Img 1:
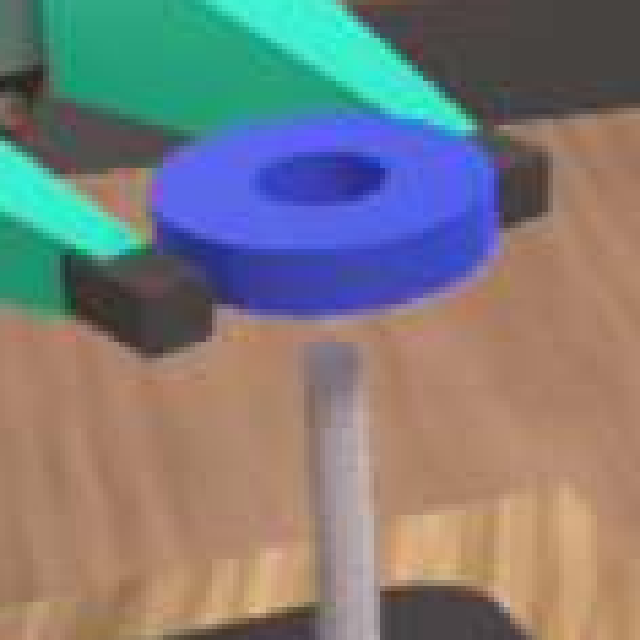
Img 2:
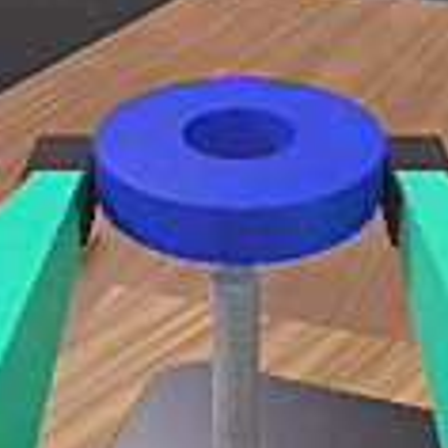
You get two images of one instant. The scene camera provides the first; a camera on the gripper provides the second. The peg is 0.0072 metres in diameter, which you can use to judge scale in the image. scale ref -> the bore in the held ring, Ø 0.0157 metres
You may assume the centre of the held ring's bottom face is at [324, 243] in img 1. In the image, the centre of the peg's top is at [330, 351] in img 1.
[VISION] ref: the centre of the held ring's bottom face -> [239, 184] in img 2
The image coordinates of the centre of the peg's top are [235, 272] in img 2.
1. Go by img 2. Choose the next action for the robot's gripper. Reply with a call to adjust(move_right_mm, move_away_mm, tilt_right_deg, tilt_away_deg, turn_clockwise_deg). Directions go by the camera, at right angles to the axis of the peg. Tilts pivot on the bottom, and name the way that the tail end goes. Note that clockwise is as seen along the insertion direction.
adjust(-0.4, -0.8, 0, 0, 0)
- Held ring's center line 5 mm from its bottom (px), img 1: [321, 203]
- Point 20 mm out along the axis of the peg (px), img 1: [320, 195]
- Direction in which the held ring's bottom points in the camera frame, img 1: [0.05, 0.91, 0.42]
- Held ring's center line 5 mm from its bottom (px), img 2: [239, 153]
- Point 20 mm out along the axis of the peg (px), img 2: [235, 151]
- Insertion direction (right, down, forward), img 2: [0.00, 0.91, 0.41]
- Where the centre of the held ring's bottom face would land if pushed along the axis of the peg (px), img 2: [238, 269]
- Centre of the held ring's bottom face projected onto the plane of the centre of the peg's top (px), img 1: [331, 355]
